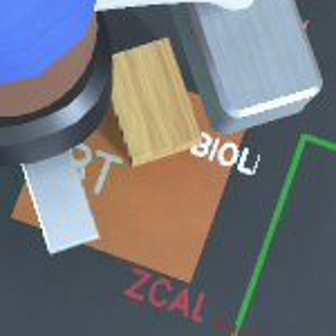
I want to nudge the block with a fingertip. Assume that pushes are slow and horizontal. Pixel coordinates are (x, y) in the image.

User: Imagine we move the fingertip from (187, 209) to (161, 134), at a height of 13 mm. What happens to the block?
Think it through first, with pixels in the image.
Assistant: In the image, it goes mostly up.
The center of mass is at (150, 102).
The push's line passes through the center of mass.
Pushing up, through the center of mass, slides it with almost no turn.
Answer: It slides along with almost no turn.
